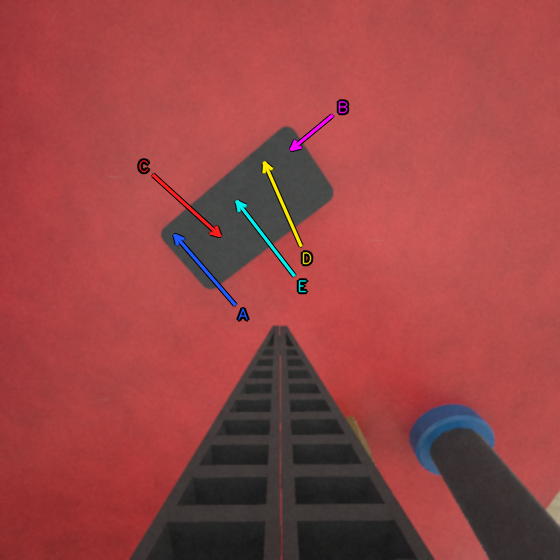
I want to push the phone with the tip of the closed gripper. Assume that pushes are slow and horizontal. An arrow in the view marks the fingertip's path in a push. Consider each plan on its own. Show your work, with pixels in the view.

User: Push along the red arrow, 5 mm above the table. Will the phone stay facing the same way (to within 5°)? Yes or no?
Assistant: Center of mass: (246, 214)
Path: (153, 175) to (219, 235)
Looking along the push, its line passes 32 mm right of the center of mass.
Pushing on the right turns it counterclockwise.
Answer: No

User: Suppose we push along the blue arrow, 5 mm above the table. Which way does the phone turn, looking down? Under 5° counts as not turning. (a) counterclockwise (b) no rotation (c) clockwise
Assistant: Center of mass: (246, 214)
Path: (234, 304) to (175, 235)
Looking along the push, its line passes 65 mm left of the center of mass.
Pushing on the left turns it clockwise.
Answer: c
